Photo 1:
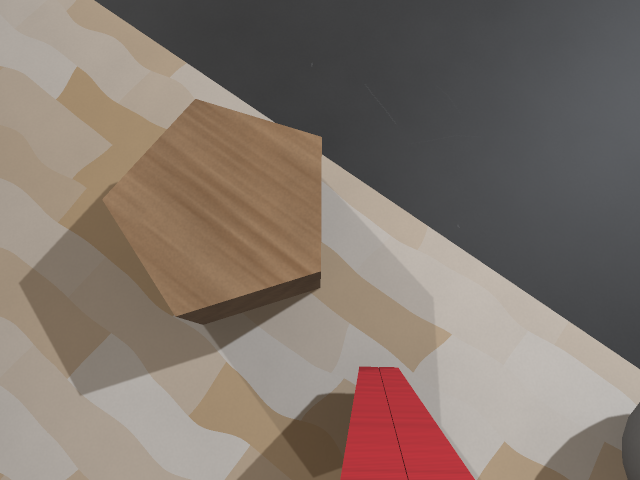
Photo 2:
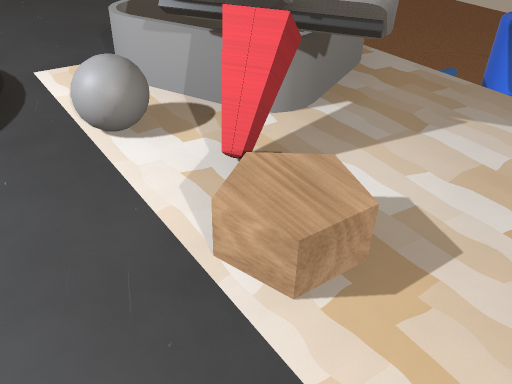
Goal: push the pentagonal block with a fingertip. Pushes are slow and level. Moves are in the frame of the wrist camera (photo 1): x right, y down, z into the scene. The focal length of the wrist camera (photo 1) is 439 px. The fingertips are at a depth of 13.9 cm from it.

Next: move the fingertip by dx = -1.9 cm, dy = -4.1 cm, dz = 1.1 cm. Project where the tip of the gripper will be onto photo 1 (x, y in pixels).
(316, 255)

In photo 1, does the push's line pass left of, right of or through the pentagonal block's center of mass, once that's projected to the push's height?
Right of it

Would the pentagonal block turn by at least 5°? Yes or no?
Yes

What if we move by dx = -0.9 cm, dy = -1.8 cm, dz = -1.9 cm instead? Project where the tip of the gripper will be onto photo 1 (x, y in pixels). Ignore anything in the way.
(352, 341)

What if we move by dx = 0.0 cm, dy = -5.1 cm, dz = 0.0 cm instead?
(376, 222)
